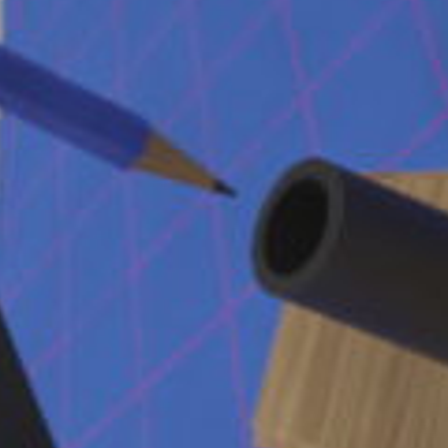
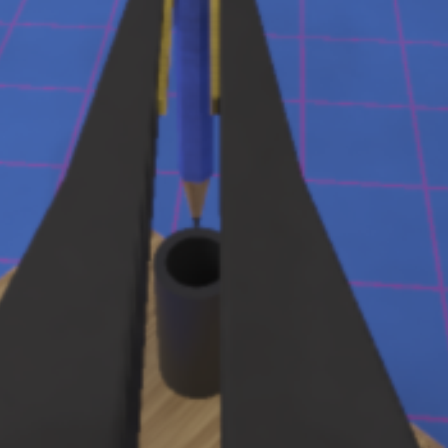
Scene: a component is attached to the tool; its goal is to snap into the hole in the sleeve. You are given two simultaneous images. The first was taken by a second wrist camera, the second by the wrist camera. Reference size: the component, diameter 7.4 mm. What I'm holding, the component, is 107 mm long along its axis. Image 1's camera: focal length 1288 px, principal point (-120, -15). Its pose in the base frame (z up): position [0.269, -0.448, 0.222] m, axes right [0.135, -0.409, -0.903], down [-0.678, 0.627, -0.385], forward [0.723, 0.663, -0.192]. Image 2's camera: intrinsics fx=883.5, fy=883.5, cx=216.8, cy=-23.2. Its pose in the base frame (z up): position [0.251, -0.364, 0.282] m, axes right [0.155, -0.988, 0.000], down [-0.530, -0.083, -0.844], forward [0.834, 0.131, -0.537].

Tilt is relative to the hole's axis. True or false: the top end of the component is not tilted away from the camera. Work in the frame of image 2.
False

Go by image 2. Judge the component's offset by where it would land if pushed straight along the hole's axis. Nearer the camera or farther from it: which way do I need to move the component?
Nearer the camera.
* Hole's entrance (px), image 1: (295, 225)
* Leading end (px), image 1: (235, 195)
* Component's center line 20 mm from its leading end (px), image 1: (99, 126)
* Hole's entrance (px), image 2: (197, 261)
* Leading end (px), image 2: (196, 228)
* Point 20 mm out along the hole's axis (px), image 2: (195, 194)
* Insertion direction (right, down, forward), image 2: [0.00, 0.84, 0.54]
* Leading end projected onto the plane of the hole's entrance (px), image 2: (197, 256)
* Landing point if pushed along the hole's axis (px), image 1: (293, 219)
